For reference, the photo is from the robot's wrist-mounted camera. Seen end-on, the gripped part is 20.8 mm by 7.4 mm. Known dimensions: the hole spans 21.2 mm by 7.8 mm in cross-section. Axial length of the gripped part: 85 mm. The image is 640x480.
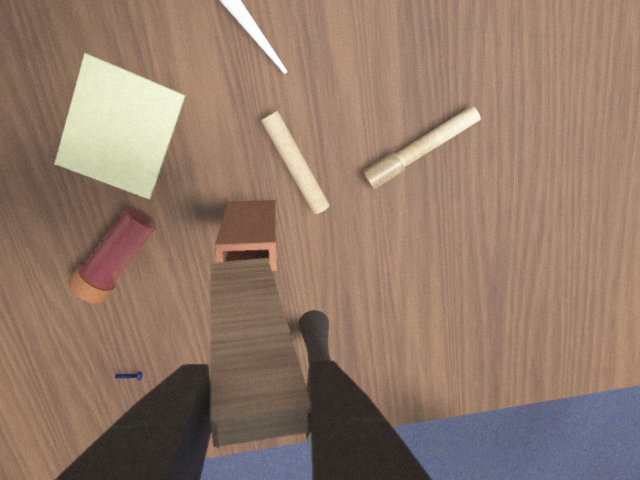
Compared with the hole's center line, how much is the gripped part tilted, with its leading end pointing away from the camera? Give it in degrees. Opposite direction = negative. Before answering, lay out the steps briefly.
Leading end at (240, 268)
50 mm back along its center line: (250, 339)
If it were straight, that would be at (228, 341)
The difference has a component of 3.8 px toward the camera
At about 3.23 px/mm, that's 3.8 / 3.23 = 1.2 mm
Its back end leans asin(1.2 / 50) = 1° that way, so its leading end points away from the camera
Final answer: 1
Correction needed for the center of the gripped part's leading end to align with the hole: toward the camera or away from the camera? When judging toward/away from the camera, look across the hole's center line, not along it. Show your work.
Leading end at (240, 268), hole at (246, 258)
Gap along the axis ≈ 43.4 mm
Pushed straight in, it lands at (246, 230)
Its miss has a component of 27.6 px toward the camera
Scale that way ≈ 2.06 px/mm
Offset = 27.6 / 2.06 = 13.4 mm
Final answer: away
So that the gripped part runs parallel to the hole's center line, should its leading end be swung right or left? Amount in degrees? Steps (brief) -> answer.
Leading end at (240, 268)
50 mm back along its center line: (250, 339)
If it were straight, that would be at (228, 341)
The difference has a component of 21.9 px right
At about 3.73 px/mm, that's 21.9 / 3.73 = 5.9 mm
Its back end leans asin(5.9 / 50) = 7° that way, so its leading end points left
Final answer: right, 7°
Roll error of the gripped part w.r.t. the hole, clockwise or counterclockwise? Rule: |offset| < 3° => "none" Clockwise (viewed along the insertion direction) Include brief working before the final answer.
Across its leading end, its midline runs from (212, 270) to (267, 266)
Matched to the hole, that would run from (212, 270) to (267, 266)
So it's rolled about 0°
Final answer: none
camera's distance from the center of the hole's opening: 22.6 cm
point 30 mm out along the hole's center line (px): (242, 286)
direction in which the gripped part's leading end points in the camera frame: [-0.20, -0.33, 0.92]
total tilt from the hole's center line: 7°
